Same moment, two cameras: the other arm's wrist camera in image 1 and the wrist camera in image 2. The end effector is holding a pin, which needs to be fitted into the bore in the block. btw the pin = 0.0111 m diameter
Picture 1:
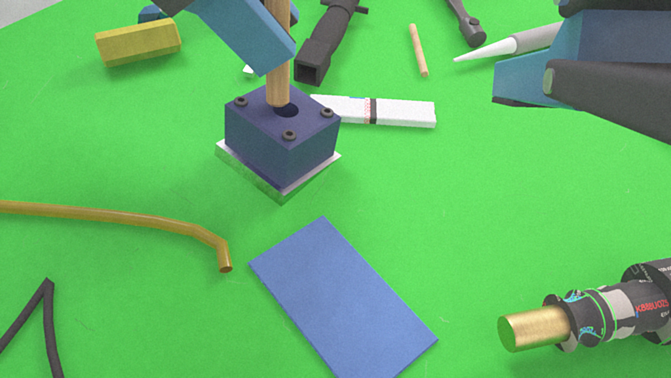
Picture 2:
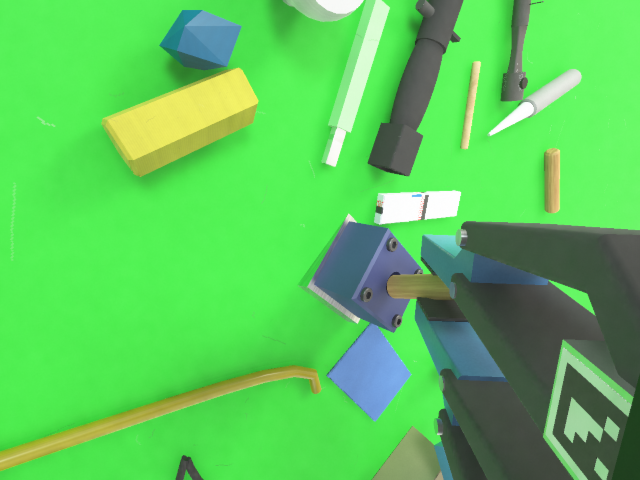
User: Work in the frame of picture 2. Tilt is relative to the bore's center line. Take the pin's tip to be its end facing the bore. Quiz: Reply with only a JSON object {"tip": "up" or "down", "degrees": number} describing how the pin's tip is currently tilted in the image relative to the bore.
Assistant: {"tip": "down", "degrees": 13}

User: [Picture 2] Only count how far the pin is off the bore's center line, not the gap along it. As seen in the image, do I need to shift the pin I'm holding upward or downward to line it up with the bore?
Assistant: upward

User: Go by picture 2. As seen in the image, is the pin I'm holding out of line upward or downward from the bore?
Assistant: downward

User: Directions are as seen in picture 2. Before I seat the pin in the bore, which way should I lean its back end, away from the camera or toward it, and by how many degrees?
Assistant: Away from the camera, by 12 degrees.

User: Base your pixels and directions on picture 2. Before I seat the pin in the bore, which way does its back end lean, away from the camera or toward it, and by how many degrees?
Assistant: Toward the camera, by 12 degrees.

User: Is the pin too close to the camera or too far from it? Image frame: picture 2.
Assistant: Too close

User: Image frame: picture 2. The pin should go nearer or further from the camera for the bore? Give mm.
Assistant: Further, 4 mm.
